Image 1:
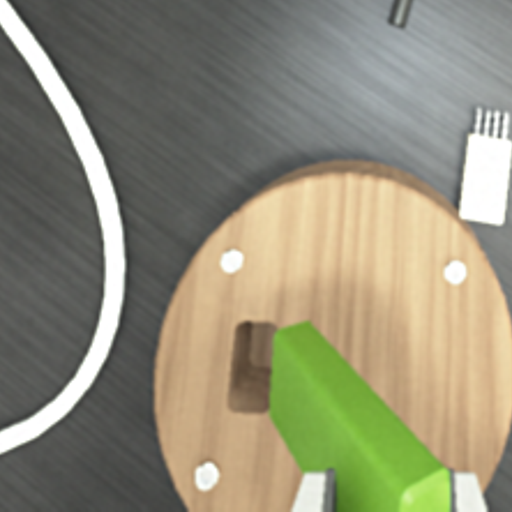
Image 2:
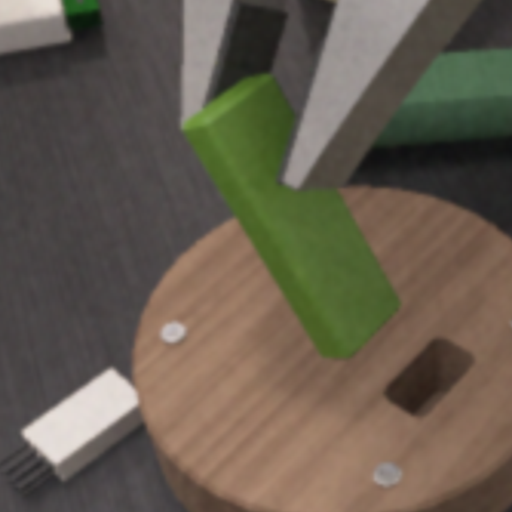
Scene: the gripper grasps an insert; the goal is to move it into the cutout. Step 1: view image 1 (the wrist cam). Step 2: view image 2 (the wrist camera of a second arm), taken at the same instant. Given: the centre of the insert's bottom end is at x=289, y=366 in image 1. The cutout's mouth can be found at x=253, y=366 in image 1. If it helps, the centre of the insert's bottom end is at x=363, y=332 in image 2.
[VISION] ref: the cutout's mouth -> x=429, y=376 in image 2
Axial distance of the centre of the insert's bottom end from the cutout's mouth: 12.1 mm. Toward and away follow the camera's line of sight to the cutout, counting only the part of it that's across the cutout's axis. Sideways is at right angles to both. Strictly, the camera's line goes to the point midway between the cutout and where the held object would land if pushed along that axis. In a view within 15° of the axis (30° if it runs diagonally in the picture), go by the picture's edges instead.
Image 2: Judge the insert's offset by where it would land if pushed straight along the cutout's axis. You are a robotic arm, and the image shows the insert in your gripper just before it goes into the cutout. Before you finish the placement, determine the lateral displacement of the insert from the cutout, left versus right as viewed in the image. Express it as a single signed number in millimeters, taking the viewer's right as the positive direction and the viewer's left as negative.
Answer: -11.9 mm
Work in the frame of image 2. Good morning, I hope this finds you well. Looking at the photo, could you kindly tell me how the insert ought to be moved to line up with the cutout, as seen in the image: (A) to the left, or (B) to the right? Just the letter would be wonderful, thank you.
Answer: B
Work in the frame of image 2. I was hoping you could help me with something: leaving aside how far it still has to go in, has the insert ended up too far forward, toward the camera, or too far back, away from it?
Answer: back
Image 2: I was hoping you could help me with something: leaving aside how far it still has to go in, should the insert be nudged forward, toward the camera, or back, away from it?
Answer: forward
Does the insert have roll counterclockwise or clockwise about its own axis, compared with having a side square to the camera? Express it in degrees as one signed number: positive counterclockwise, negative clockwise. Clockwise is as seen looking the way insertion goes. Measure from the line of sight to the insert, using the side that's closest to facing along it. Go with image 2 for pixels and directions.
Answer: 33
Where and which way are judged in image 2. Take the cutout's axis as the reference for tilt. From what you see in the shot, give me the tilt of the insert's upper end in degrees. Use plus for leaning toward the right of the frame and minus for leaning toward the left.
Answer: -24°
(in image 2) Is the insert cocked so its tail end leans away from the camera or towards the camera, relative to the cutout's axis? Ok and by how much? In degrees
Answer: away, 24°
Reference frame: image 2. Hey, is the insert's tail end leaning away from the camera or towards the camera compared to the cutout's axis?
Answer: away
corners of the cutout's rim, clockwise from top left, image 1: x=235, y=320, x=279, y=322, x=270, y=414, x=225, y=412
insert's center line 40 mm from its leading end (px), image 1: x=393, y=507
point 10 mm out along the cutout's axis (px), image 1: x=240, y=393
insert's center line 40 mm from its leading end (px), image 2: x=252, y=143
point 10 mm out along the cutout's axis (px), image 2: x=429, y=343
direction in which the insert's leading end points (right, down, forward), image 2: [0.41, 0.80, 0.43]
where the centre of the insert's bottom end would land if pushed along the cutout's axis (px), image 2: x=367, y=372
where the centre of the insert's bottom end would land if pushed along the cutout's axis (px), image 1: x=299, y=337
